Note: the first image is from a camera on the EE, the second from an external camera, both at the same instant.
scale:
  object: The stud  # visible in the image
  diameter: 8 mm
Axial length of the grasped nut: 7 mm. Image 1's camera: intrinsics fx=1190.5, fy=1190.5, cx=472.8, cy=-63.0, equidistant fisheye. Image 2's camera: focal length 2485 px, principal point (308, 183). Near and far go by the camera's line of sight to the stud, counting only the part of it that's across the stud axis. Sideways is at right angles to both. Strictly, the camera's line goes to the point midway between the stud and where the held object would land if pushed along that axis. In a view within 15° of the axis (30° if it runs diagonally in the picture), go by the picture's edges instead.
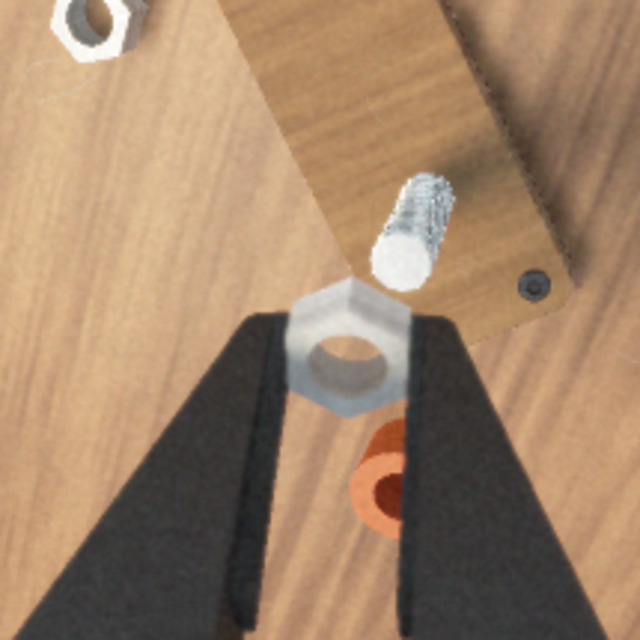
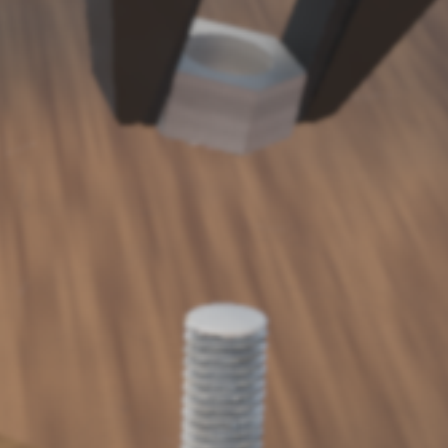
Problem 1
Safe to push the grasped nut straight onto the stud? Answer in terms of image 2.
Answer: No. Swing the grasped nut's rear end 9.7° to the left and 9.3° away from the viewer, pivoting on its leading end. Move the grasped nut 2 mm to the right and 2 mm away from the viewer. Then push it straight on.
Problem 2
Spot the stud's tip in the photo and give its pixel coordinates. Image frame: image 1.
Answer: (401, 263)
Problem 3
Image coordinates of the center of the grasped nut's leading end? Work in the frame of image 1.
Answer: (352, 330)
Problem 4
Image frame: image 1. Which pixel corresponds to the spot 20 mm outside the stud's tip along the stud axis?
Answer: (376, 325)
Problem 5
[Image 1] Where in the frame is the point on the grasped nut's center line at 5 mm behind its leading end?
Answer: (348, 357)
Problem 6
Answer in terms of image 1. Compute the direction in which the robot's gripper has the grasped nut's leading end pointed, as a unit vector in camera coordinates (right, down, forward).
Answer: [0.00, -0.30, 0.96]
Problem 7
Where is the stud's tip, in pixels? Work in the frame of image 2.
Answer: (226, 317)
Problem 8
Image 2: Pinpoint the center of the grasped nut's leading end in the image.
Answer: (212, 120)
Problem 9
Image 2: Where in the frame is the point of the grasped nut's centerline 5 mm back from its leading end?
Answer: (223, 71)
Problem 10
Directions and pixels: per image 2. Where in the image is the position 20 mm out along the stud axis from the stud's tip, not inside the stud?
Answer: (234, 114)
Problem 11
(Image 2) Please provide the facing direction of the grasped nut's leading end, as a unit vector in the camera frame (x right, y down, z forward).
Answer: [-0.22, 0.88, 0.43]
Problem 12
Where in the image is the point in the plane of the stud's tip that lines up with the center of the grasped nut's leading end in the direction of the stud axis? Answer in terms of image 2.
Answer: (205, 323)
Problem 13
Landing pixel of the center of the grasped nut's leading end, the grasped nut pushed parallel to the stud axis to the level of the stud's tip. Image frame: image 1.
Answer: (380, 268)
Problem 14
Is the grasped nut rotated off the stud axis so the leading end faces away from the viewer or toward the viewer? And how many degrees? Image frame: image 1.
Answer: 10.0° toward
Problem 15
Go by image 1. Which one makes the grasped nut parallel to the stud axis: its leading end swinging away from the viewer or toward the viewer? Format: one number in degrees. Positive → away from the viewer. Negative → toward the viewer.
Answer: +10.0
